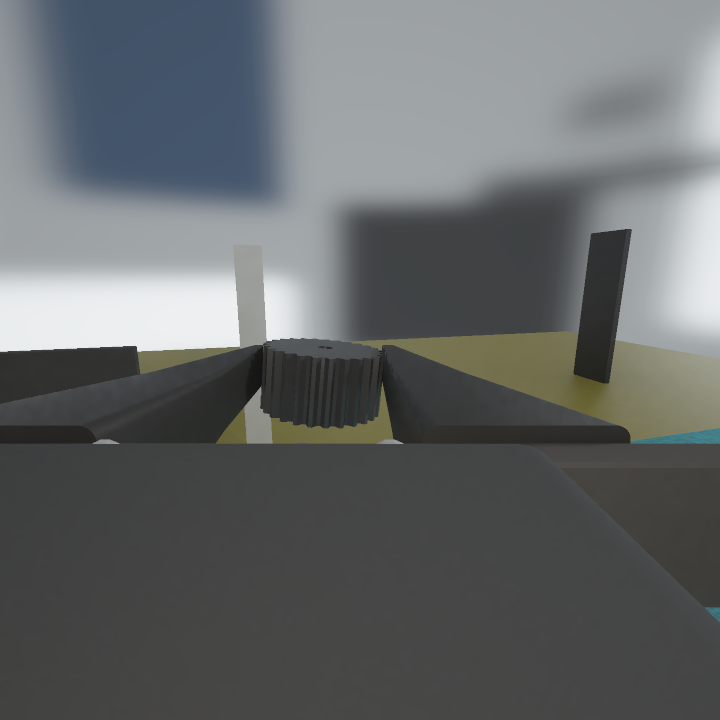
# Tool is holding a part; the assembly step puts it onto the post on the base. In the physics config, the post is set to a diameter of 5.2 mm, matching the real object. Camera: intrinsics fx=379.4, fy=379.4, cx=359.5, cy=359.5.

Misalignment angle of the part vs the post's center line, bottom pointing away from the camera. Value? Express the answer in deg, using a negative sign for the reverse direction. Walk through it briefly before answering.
If it were straight, the part would be seen about 70° from end-on
It's seen about 72° from end-on
Its rear end leans 72 - 70 = 2° farther from the camera, so its bottom points closer to the camera
So: -2
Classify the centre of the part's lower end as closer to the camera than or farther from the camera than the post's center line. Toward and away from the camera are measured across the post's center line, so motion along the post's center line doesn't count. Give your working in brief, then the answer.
Bottom at (320, 407), post at (301, 445)
Gap along the axis ≈ 13.6 mm
Pushed straight on, it lands at (321, 440)
Its miss has a component of 3.4 px farther from the camera
Scale that way ≈ 1.13 px/mm
Offset = 3.4 / 1.13 = 3.0 mm
So: Farther
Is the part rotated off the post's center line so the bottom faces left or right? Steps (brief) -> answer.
Bottom at (320, 407)
20 mm back along its center line: (324, 354)
If it were straight, that would be at (319, 355)
The difference has a component of 5.3 px right
At about 2.75 px/mm, that's 5.3 / 2.75 = 1.9 mm
Its rear end leans asin(1.9 / 20) = 5° that way, so its bottom points left
So: Left
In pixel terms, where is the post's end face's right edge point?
(308, 444)
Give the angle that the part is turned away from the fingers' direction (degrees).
92
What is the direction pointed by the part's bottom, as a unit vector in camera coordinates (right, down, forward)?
[-0.09, 0.98, 0.18]
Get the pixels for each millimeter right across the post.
2.7
